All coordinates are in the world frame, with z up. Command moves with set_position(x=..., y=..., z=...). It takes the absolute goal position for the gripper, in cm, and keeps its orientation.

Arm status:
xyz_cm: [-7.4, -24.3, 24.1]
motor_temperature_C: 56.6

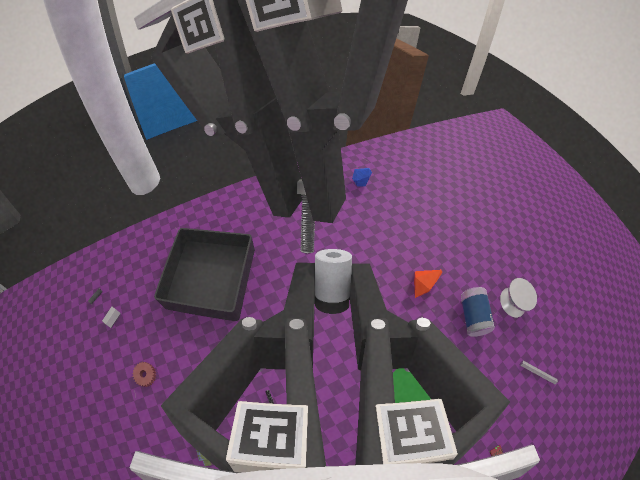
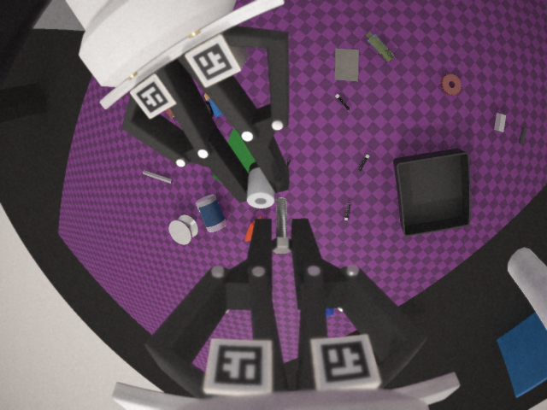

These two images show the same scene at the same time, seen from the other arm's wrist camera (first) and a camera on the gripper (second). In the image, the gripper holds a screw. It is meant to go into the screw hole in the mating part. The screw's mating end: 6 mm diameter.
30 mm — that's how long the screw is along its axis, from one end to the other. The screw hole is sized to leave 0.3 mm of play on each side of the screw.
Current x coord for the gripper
-7.4 cm
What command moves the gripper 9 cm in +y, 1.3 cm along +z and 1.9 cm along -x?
set_position(x=-9.3, y=-15.3, z=25.4)
